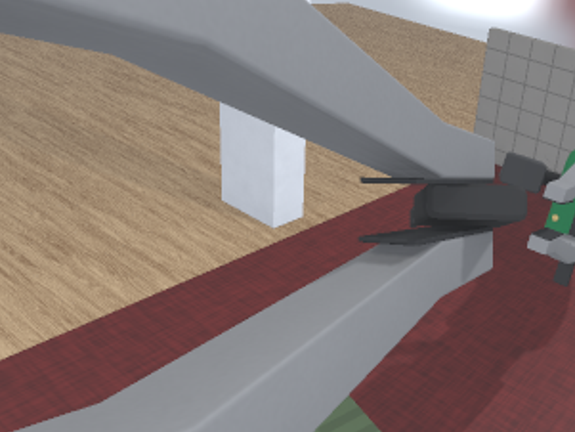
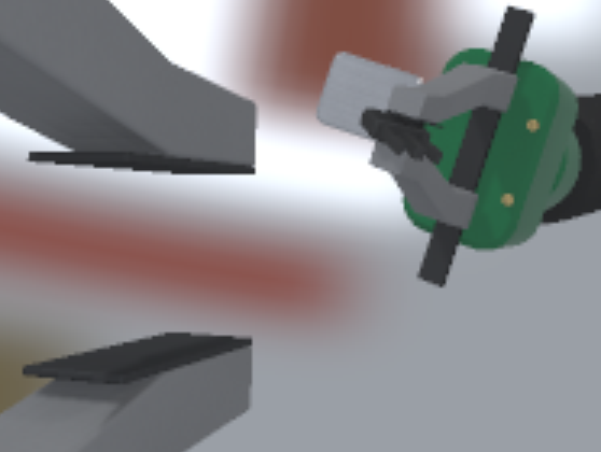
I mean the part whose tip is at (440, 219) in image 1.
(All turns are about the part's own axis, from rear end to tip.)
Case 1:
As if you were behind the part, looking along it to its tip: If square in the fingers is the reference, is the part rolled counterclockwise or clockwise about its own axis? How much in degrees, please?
clockwise, 2 degrees

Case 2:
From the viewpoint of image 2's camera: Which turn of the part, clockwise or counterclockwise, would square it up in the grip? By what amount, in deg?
clockwise, 2 degrees
